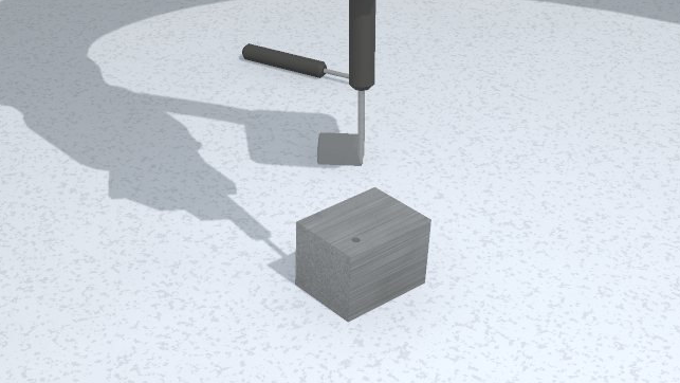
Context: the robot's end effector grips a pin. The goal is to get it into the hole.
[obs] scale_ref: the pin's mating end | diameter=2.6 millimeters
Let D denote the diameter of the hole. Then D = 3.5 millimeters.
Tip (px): (360,163)
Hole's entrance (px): (356,240)
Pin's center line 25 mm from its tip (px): (361,101)
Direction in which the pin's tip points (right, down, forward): [0.05, 0.90, 0.43]
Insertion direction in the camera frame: [0.03, 0.82, 0.58]
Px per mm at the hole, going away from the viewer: 1.3
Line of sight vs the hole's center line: 56.5 degrees
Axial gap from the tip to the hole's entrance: 35.8 mm
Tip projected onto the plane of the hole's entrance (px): (356,239)
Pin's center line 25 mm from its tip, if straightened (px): (364,105)
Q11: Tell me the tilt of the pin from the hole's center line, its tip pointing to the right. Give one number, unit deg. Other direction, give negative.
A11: 2.5
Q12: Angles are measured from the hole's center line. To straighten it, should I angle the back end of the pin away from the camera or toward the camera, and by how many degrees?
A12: Toward the camera, 9.6 degrees
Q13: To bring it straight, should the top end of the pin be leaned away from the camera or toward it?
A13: Lean it 9.6 degrees toward the camera.
